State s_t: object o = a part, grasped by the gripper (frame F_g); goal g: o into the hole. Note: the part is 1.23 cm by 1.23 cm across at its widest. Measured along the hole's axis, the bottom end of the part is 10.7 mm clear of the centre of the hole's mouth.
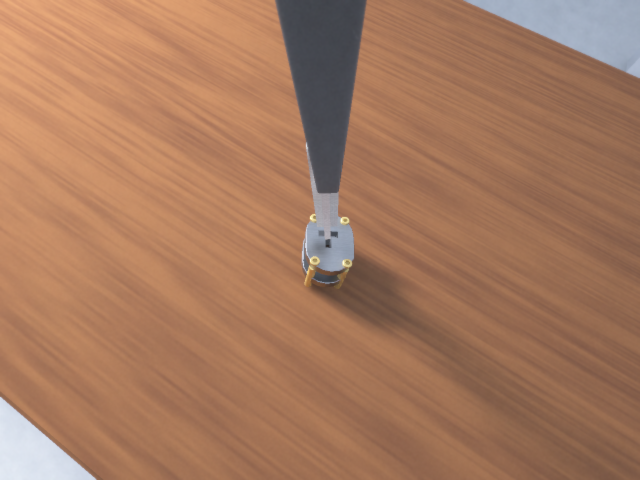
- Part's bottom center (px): (327, 229)
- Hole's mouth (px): (328, 239)
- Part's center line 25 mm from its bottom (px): (326, 215)
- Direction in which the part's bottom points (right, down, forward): [0.04, 0.28, 0.96]
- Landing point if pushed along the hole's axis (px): (324, 238)
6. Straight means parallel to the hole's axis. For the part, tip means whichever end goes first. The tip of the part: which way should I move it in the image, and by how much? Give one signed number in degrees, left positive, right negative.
6°
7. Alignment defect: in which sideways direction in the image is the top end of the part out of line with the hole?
Left
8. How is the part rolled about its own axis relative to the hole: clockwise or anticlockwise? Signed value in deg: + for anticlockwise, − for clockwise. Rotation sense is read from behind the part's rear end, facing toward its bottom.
2
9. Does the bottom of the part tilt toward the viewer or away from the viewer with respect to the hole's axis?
Away
